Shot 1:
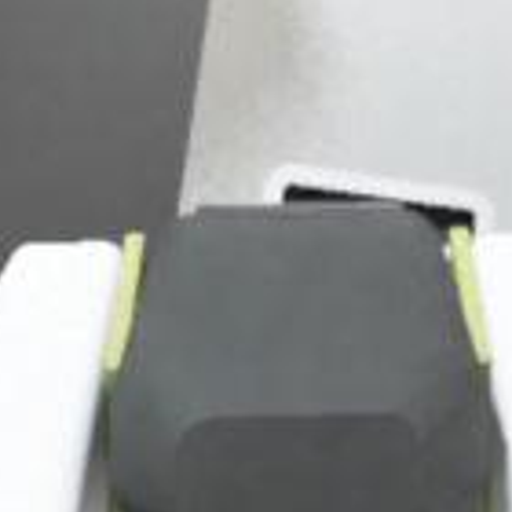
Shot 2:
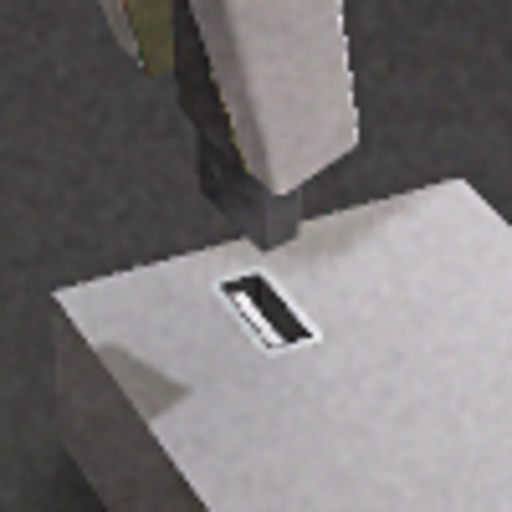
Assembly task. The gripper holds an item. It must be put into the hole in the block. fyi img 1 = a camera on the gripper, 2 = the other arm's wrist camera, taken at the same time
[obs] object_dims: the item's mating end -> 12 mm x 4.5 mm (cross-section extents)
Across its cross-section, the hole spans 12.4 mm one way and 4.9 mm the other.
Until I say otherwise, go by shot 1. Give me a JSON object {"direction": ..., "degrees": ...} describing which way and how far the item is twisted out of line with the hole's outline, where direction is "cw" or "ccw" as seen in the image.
{"direction": "ccw", "degrees": 8.4}

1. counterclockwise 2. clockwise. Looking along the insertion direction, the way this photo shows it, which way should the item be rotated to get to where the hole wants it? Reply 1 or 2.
2

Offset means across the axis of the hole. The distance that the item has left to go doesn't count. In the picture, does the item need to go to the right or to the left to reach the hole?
It needs to go to the right.

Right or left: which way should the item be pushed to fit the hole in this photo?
It should be pushed to the right.

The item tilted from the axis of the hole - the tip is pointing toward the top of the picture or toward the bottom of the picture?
up

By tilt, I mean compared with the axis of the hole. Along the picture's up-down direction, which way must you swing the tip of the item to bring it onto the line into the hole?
Downward
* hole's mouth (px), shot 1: [375, 234]
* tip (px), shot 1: [298, 240]
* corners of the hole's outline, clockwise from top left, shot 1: [283, 181], [477, 209], [467, 288], [272, 259]
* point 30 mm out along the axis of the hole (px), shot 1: [329, 289]
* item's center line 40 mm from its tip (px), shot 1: [299, 433]
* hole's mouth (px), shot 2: [265, 310]
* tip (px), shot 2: [248, 214]
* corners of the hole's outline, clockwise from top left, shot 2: [218, 284], [260, 272], [313, 337], [270, 349]
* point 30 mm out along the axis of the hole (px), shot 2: [266, 62]
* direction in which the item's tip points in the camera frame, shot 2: [0.02, 0.72, 0.69]
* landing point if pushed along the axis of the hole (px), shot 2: [248, 290]
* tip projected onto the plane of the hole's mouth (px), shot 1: [314, 226]
